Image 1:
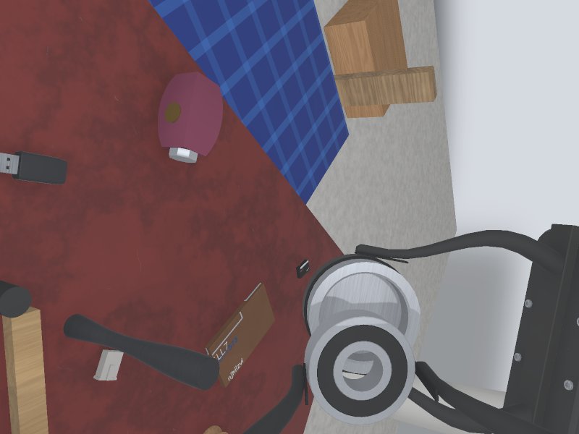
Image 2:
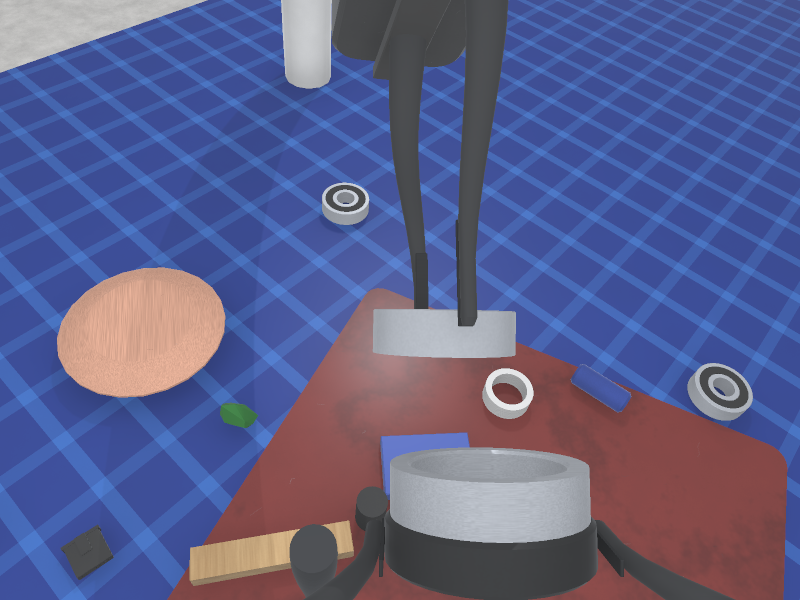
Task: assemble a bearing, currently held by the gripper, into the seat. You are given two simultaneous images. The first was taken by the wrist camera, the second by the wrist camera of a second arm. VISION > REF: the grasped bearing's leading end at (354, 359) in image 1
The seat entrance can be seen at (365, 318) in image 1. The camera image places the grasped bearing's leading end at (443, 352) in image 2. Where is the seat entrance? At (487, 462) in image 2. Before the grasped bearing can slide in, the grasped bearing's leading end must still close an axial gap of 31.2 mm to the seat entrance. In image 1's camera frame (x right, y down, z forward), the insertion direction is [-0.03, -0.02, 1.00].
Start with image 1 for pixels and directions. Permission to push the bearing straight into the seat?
No. Tilt the bearing's rear end 4° left, pivoting on its leading end. Shift the bearing 11 mm right and 10 mm toward the top of the picture. Then guide it straight in.
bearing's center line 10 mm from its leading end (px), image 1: (360, 368)
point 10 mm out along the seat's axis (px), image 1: (369, 323)
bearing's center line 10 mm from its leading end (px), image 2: (443, 320)
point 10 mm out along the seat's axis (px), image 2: (487, 426)
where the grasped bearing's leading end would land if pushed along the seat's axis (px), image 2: (444, 457)
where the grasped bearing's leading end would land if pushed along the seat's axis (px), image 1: (343, 338)
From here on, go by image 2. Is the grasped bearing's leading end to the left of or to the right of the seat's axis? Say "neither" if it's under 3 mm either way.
left
